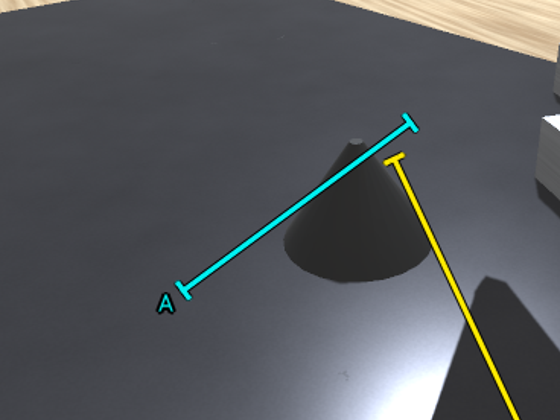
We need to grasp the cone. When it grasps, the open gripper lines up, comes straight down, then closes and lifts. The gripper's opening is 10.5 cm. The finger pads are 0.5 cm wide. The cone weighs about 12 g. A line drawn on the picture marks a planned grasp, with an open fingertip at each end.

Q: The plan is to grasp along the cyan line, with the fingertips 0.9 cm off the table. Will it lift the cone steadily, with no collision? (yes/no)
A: no
